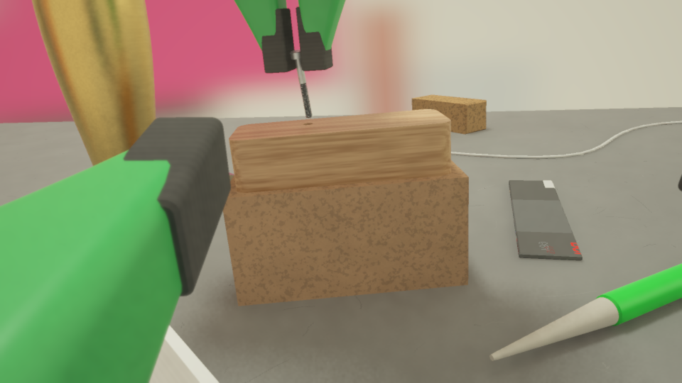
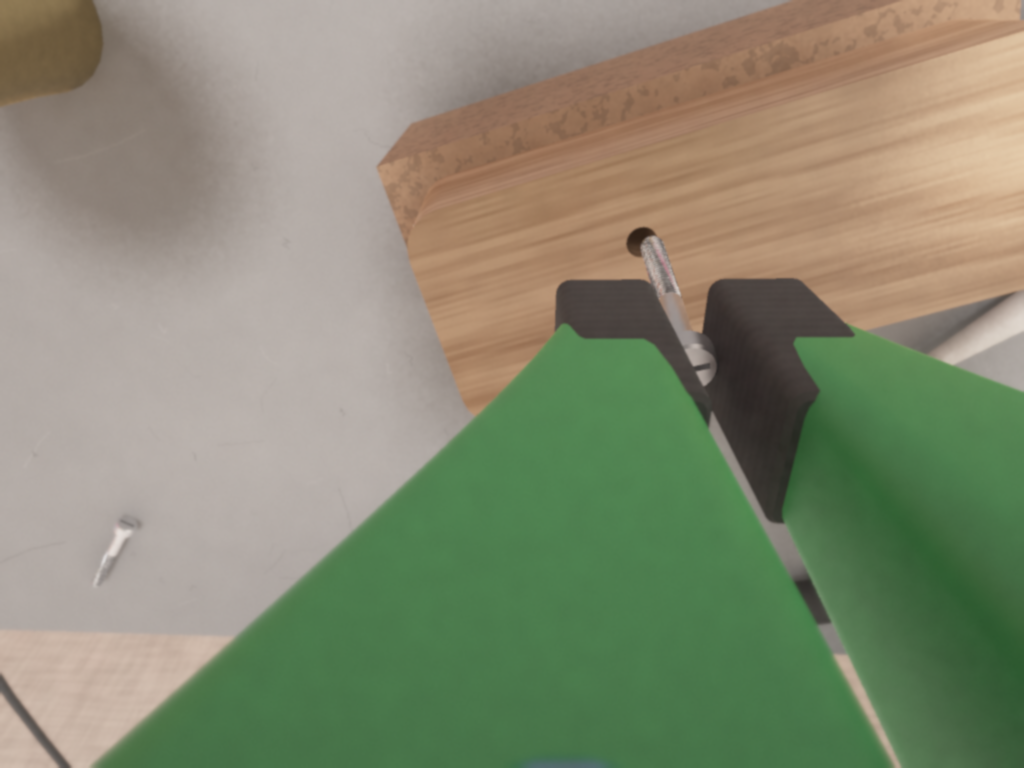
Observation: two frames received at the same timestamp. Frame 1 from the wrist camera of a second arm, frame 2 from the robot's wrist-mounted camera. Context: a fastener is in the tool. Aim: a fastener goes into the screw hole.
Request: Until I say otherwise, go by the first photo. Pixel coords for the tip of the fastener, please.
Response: (309, 117)
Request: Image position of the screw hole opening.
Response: (307, 124)
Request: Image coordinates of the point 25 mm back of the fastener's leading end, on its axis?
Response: (298, 57)
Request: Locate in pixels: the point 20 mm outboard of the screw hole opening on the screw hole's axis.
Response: (303, 75)
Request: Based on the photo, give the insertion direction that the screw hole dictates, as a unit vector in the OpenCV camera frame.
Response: [0.08, 0.95, 0.31]
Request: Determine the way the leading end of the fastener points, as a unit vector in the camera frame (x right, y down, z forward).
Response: [0.15, 0.89, 0.43]
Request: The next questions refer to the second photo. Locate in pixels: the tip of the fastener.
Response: (652, 246)
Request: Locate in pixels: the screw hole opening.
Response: (641, 242)
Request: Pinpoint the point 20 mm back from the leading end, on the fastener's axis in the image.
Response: (677, 328)
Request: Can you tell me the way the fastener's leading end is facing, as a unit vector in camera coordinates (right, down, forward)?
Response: [0.03, -0.60, 0.80]
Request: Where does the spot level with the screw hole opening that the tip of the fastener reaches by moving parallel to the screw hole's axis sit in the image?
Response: (648, 240)
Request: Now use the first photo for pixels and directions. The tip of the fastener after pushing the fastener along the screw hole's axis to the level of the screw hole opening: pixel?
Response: (309, 123)
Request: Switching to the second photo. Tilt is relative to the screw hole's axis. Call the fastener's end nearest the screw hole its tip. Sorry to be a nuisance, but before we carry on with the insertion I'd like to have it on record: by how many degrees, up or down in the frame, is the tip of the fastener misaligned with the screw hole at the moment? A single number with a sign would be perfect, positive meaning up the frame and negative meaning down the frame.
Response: +8.2°
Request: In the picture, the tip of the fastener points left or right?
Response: right
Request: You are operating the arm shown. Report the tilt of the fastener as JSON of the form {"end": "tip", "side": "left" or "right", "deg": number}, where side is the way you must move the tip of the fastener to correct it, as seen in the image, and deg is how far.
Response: {"end": "tip", "side": "left", "deg": 2.5}
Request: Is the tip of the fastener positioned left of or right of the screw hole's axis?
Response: Right
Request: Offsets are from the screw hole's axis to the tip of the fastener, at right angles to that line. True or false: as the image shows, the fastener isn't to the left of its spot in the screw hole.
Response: True
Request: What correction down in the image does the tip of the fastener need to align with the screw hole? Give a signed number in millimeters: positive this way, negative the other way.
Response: +0.3
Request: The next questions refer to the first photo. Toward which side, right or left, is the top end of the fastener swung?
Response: left
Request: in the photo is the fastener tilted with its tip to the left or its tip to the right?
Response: right
